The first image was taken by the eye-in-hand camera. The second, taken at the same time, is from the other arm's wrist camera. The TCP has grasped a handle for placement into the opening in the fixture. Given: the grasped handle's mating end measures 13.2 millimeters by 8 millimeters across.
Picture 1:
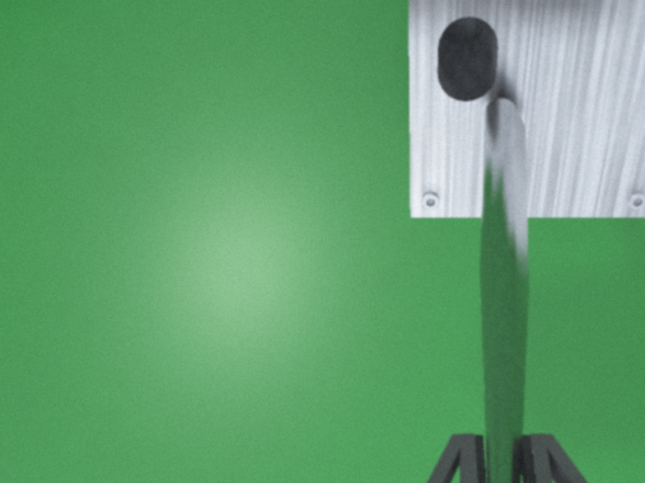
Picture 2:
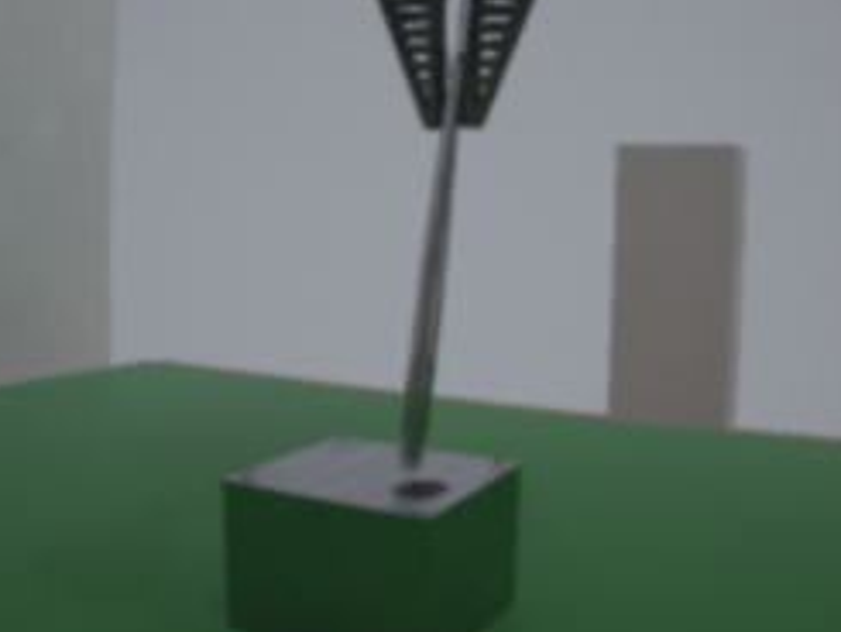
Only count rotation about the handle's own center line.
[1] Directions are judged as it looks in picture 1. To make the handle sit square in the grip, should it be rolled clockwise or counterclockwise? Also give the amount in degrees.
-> Clockwise, 30°
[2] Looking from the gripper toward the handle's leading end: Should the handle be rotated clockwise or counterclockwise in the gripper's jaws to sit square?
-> Clockwise
